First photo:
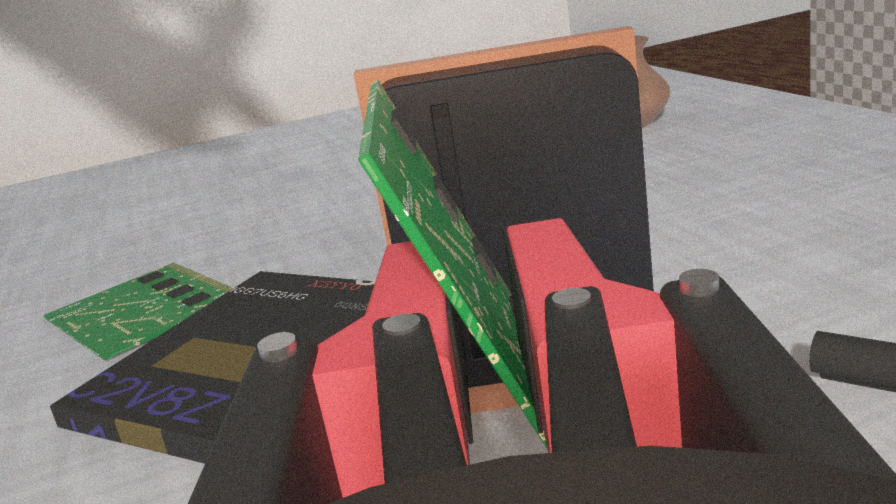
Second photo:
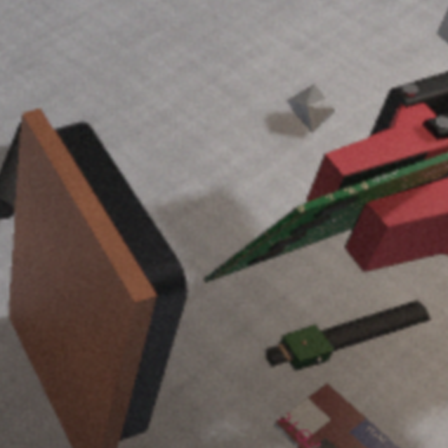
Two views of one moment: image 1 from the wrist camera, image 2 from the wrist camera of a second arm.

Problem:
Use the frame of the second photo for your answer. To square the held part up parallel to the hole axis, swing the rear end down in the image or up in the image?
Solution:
Down
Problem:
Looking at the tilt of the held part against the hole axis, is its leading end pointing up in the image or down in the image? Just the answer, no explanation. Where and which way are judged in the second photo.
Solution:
Down
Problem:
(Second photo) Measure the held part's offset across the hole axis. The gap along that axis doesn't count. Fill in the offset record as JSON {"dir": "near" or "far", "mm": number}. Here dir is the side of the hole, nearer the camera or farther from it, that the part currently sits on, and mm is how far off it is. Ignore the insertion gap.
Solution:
{"dir": "near", "mm": 13.1}
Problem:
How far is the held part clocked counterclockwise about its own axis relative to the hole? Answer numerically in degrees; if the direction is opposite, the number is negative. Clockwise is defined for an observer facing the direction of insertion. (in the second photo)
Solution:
22
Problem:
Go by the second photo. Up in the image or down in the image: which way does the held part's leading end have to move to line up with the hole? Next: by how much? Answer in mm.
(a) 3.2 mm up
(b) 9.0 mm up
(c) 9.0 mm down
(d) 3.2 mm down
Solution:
c
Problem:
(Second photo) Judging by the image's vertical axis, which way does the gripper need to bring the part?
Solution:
Down
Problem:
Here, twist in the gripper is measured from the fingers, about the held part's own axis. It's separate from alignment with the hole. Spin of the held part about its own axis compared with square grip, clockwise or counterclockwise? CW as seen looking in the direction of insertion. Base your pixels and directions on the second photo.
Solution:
Counterclockwise
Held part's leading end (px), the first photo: (460, 218)
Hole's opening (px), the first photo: (460, 239)
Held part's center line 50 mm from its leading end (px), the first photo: (485, 328)
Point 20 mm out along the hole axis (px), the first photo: (464, 272)
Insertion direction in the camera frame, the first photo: [-0.03, -0.36, 0.93]
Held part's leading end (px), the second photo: (245, 248)
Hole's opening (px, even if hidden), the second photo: (138, 318)
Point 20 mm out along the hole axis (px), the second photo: (203, 297)
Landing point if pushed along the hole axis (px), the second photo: (144, 280)
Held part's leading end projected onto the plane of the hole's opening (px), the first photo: (455, 175)
